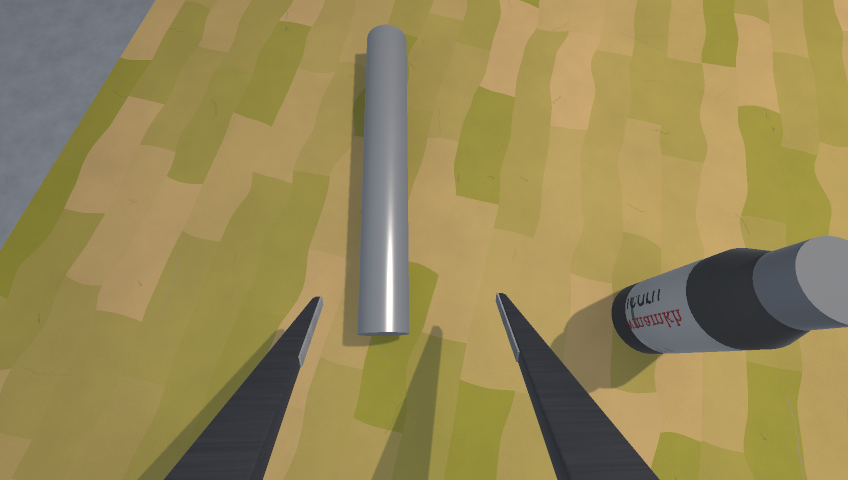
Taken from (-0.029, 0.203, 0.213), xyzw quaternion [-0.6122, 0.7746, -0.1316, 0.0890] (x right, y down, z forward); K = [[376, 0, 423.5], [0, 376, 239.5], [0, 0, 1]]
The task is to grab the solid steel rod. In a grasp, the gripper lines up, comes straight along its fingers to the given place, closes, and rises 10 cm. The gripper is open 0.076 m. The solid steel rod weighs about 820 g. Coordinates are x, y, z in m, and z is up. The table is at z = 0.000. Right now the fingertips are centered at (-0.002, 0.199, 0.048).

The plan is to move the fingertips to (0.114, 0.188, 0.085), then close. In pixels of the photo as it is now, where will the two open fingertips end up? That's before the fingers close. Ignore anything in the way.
(285, 23) and (459, 23)

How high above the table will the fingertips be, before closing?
0.085 m

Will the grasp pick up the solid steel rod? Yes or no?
No
